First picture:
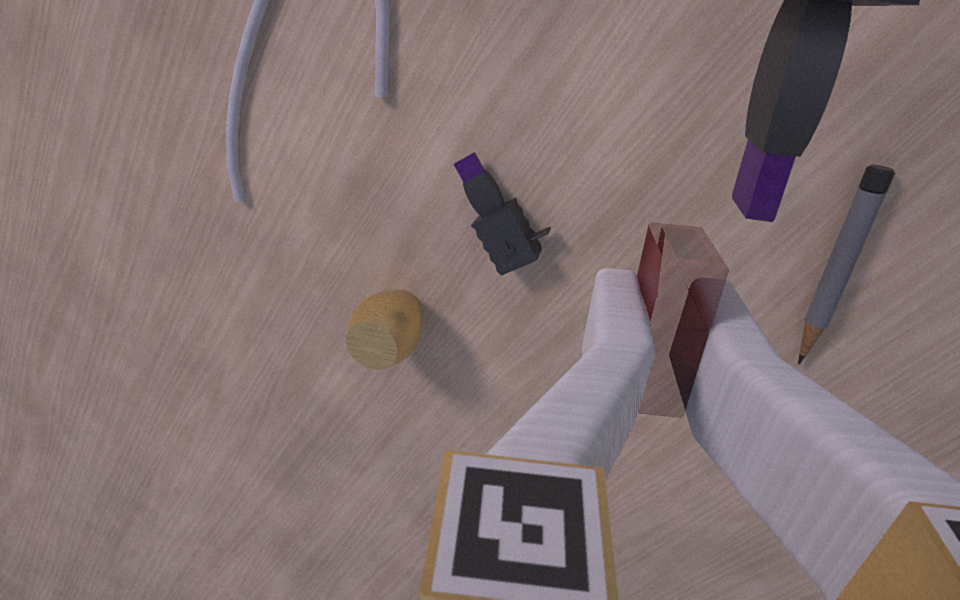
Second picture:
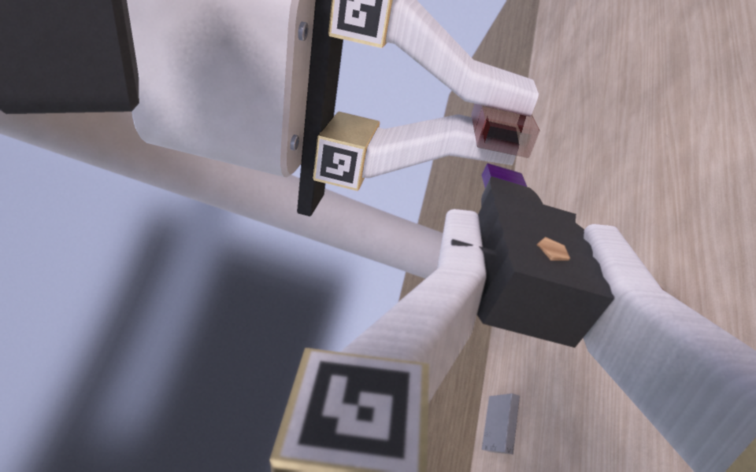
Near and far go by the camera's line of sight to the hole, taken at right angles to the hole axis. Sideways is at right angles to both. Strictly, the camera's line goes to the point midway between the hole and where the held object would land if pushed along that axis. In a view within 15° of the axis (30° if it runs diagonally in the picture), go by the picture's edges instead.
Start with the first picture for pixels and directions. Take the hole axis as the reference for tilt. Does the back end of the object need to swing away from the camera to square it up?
No
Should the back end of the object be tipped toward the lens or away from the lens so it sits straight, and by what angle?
Toward the lens, 3°
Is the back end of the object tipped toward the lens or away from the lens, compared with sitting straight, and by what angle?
Away from the lens, 3°
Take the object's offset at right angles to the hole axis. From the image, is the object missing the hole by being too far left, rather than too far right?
No
